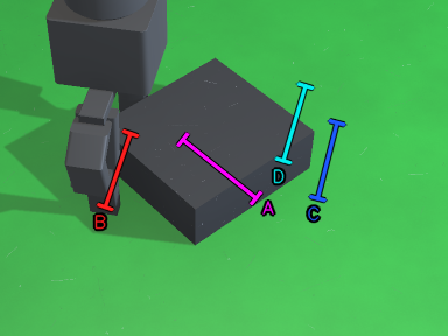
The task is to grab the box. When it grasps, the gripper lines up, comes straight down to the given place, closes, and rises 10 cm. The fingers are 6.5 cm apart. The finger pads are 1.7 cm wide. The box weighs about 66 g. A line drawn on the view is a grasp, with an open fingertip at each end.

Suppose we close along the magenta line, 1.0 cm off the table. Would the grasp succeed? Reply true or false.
false
